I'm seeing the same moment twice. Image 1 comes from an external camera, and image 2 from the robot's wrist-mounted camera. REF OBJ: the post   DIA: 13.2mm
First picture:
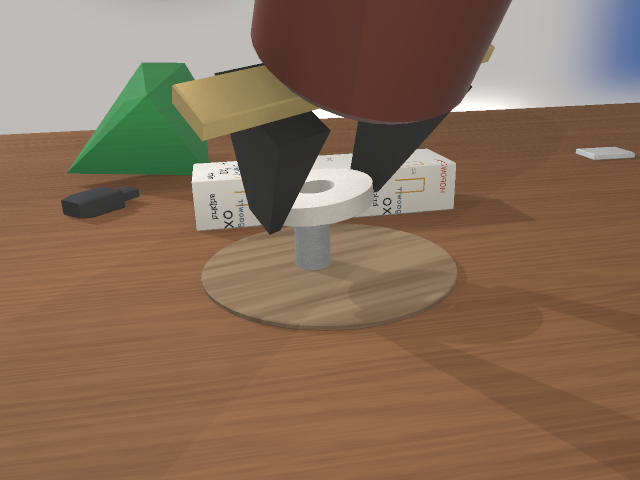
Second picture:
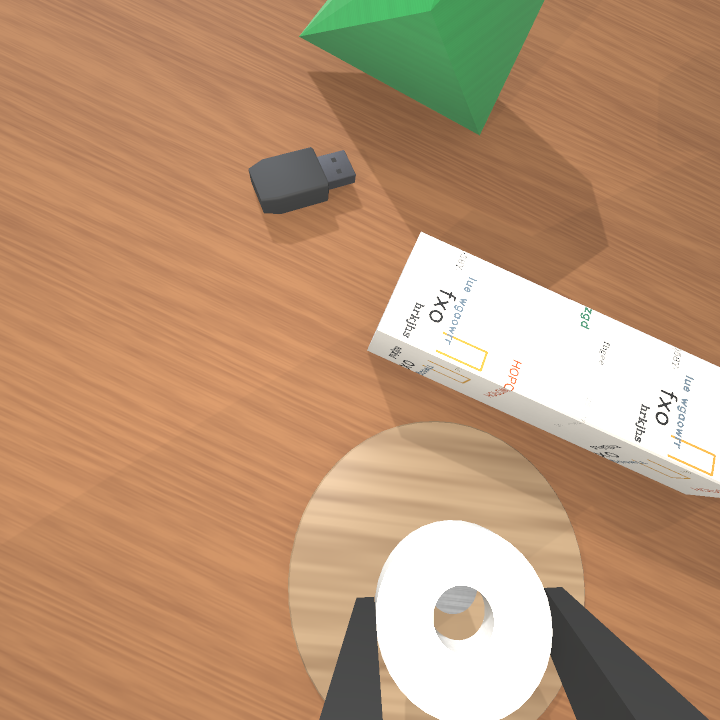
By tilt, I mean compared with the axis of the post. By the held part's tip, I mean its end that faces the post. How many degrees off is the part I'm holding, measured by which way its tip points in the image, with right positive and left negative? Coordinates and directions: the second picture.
7.0°

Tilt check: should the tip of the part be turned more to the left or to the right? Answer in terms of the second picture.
left

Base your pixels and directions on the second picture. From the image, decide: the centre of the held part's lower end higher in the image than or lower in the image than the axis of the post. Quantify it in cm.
0.43 cm lower

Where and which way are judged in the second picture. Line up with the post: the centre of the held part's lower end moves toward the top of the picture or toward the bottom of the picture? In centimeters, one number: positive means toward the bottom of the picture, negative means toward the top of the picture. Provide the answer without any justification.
-0.43
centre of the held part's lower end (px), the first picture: [317, 204]
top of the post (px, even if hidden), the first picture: [311, 208]
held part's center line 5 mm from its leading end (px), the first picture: [315, 191]
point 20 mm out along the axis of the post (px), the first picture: [309, 153]
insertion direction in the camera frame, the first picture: [0.03, 0.94, 0.35]
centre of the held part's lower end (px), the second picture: [456, 607]
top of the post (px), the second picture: [452, 584]
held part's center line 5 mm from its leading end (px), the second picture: [461, 616]
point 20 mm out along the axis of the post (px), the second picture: [487, 617]
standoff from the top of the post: 0.25 cm
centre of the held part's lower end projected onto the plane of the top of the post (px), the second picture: [452, 603]
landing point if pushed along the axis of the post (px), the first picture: [317, 211]

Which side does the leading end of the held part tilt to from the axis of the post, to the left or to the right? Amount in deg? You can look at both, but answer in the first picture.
5.7° right

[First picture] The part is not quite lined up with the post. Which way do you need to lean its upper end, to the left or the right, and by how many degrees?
To the right, 5.7°

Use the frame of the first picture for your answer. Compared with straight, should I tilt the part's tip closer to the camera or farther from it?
Closer to the camera.

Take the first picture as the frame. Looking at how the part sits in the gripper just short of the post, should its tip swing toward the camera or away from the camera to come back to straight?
Its tip should swing 4.1° toward the camera.

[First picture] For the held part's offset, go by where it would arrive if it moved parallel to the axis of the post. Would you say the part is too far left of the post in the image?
No

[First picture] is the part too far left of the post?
no
